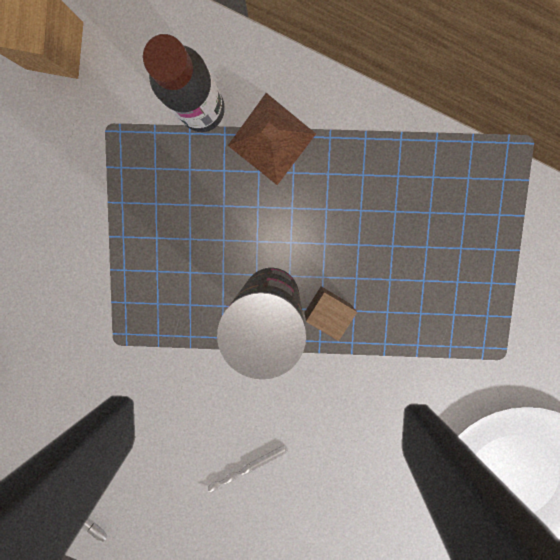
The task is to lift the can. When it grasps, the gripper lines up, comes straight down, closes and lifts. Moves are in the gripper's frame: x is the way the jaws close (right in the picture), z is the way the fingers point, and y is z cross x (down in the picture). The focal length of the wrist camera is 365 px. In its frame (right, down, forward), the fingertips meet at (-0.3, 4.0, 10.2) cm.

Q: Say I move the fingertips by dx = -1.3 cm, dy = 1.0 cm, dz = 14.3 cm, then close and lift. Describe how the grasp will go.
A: It's held firmly, and lifts cleanly.

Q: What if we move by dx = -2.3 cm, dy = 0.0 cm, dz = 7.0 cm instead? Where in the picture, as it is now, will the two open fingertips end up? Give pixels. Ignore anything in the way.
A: (147, 340) and (306, 344)

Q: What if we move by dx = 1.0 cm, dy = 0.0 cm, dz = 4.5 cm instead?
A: (206, 362) and (394, 367)

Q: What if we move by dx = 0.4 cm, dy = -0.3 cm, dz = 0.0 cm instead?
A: (146, 409) and (416, 416)

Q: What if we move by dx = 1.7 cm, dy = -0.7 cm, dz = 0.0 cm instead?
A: (193, 397) and (466, 405)
